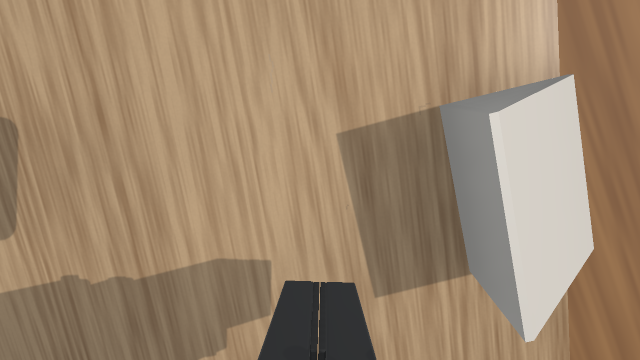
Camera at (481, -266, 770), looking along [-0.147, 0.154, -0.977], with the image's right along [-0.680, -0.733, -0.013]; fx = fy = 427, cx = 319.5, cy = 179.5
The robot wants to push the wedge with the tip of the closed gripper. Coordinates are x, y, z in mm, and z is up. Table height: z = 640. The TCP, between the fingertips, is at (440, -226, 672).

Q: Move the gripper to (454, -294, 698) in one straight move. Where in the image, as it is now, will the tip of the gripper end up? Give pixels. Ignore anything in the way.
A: (559, 92)

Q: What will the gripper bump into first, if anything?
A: Nothing
